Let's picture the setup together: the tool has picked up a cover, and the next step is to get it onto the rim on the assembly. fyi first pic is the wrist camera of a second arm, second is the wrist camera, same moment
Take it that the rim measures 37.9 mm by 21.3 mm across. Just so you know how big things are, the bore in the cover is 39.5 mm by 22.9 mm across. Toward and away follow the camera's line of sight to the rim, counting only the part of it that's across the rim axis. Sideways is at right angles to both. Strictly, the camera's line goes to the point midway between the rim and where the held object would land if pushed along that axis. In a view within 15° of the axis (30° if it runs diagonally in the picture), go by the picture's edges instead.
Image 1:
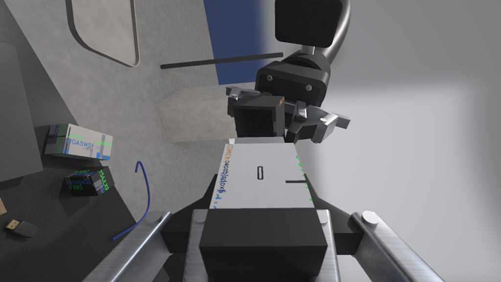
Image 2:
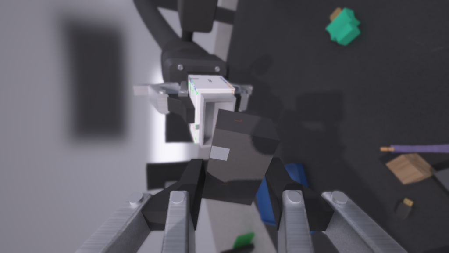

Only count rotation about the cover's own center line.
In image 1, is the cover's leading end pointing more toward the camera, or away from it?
Toward
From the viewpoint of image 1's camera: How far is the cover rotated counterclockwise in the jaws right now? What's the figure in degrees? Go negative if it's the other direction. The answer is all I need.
14
